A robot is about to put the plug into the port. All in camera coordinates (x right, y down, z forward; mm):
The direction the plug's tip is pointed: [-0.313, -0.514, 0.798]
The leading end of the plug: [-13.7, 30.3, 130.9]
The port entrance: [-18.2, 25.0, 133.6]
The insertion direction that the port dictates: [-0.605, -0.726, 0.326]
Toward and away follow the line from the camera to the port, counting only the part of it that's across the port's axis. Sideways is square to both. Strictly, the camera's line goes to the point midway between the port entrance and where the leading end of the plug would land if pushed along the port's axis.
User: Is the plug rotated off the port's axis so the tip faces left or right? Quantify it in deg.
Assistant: Right, 12.3°
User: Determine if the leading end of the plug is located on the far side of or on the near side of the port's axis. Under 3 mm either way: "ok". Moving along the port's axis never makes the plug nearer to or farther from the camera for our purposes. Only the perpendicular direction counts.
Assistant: ok
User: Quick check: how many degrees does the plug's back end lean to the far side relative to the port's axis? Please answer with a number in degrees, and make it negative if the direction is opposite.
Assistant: -32.6
